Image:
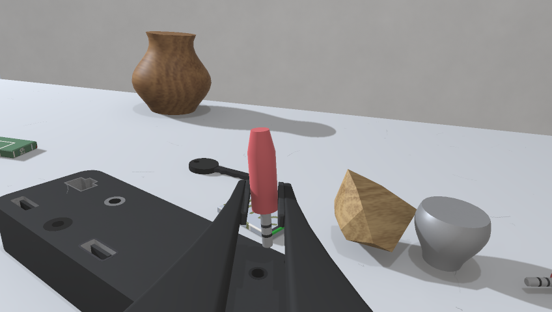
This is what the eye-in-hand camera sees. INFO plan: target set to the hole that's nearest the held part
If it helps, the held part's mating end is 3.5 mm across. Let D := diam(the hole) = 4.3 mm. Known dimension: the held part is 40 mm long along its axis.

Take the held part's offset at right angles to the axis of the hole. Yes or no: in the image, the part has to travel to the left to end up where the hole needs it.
Yes
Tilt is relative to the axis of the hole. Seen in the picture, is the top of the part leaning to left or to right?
left
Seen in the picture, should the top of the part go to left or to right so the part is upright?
right
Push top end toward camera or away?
toward
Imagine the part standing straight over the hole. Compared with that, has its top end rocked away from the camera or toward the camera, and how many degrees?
Away from the camera, 3 degrees.
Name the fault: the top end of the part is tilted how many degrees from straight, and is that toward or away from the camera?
3 degrees away from the camera
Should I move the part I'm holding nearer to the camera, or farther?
I should move it nearer.
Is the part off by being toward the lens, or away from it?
Away from the lens, 9 mm.
